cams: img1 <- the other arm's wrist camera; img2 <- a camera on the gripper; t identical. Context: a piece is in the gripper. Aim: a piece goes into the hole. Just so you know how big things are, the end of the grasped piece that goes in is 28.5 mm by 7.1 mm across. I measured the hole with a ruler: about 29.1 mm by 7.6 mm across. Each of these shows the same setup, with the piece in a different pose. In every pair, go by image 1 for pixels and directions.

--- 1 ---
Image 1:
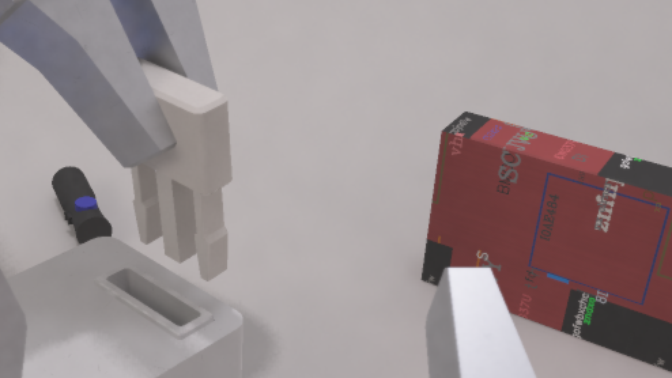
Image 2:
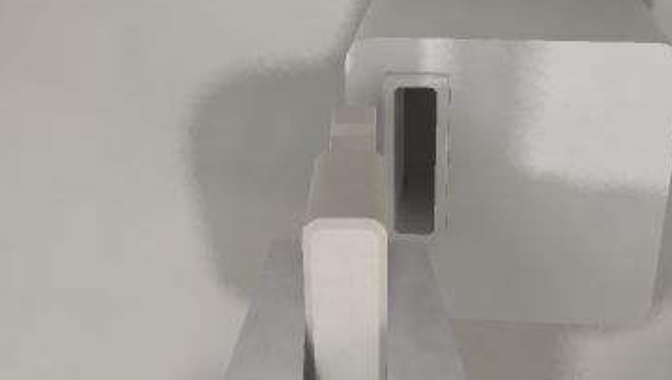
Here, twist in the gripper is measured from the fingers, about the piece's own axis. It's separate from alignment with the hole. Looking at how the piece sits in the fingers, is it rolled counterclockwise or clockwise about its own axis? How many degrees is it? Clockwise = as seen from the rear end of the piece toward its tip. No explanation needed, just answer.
0°

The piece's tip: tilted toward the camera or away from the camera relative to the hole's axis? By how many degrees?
away, 4°

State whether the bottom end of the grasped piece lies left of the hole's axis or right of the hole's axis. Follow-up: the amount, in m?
right, 0.0079 m

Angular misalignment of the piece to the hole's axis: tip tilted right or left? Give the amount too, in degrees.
right, 4°

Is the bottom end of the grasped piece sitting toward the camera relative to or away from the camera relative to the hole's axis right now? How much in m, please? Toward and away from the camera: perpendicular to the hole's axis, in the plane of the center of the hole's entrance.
away, 0.0056 m
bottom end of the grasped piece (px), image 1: [182, 254]
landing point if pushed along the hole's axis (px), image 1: [183, 282]
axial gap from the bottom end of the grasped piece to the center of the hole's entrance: 0.0087 m

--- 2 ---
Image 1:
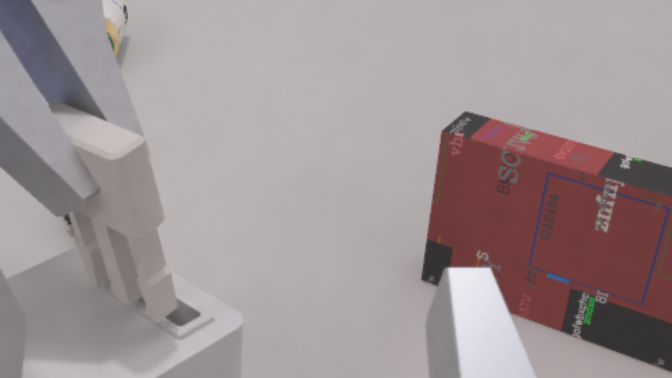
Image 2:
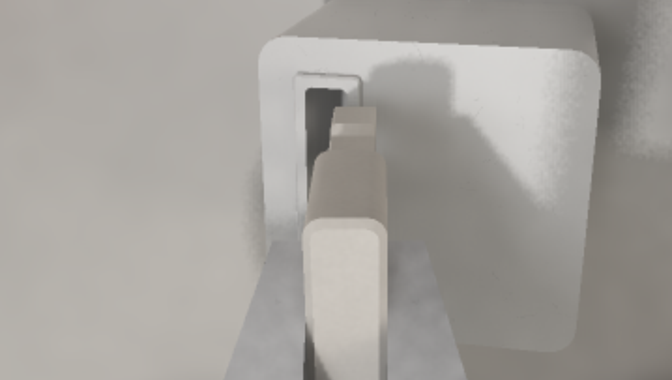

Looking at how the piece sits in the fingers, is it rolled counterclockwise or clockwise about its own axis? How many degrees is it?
0°

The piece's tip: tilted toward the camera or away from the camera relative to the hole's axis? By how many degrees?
away, 4°

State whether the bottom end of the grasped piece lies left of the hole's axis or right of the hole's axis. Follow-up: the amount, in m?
left, 0.0046 m

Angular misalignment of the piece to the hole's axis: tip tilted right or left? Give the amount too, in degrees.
right, 11°

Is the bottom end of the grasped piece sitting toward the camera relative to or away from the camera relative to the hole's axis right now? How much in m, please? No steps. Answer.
toward, 0.0038 m
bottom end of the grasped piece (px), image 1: [133, 295]
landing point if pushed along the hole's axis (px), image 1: [134, 305]
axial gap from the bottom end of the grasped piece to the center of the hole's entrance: 0.0033 m
